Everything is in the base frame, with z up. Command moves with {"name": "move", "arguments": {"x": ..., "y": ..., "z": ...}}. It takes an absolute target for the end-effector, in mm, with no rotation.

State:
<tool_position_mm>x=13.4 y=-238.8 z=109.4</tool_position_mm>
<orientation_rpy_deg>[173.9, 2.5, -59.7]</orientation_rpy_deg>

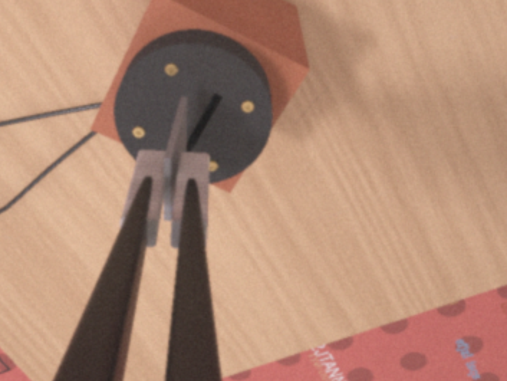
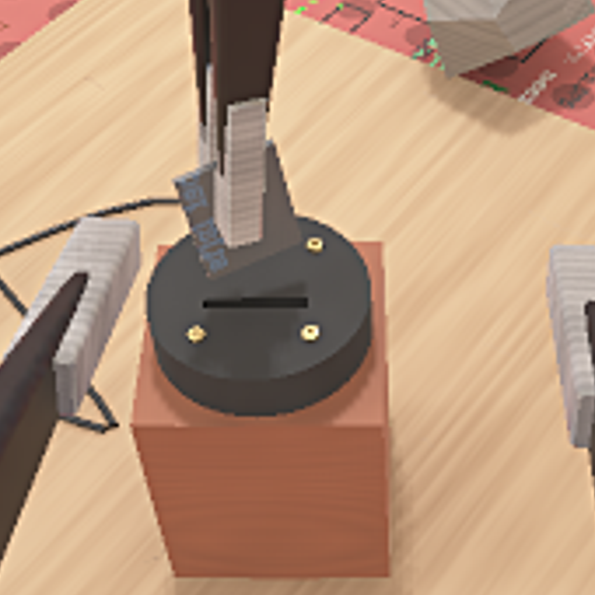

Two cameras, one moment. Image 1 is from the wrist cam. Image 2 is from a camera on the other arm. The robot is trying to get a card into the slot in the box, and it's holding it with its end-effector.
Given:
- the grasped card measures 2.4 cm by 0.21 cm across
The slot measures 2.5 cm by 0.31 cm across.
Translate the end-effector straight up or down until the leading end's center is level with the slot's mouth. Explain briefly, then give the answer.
Now at x=13.4 y=-238.8 z=109.4
Move by x=0.0 y=0.0 z=-8.5
x: 13.4 + 0.0 = 13.4
y: -238.8 + 0.0 = -238.8
z: 109.4 - 8.5 = 100.9
=> {"name": "move", "arguments": {"x": 13.4, "y": -238.8, "z": 100.9}}
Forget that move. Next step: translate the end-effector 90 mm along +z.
{"name": "move", "arguments": {"x": 13.4, "y": -238.8, "z": 199.4}}
